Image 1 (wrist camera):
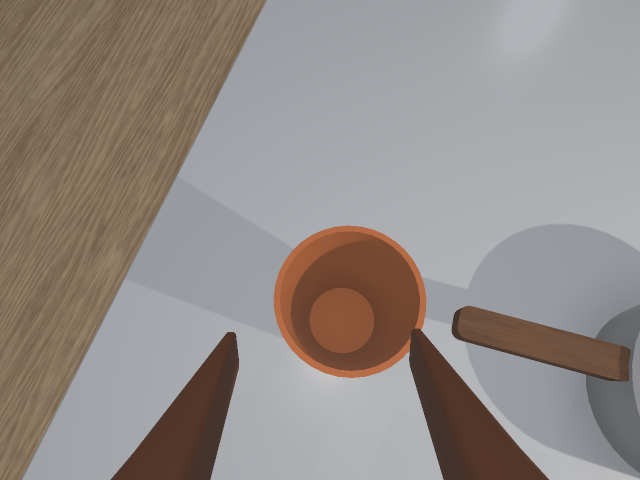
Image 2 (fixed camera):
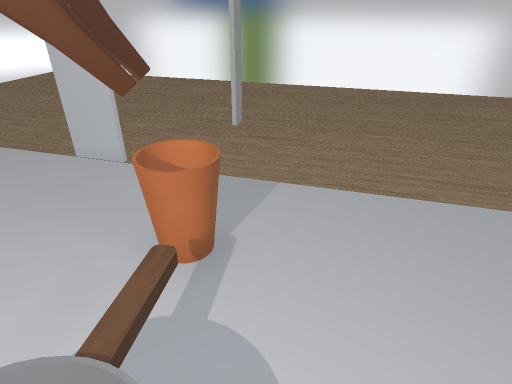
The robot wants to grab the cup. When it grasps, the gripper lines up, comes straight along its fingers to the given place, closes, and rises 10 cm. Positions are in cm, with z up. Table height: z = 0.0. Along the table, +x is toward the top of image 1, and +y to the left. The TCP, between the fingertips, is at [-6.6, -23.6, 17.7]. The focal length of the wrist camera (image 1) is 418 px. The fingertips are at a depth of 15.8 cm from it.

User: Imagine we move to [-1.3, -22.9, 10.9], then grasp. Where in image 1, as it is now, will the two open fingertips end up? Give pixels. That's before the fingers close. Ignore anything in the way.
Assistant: [253, 258] and [367, 256]

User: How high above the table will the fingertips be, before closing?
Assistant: 10.9 cm

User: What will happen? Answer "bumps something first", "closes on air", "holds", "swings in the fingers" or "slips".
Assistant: holds
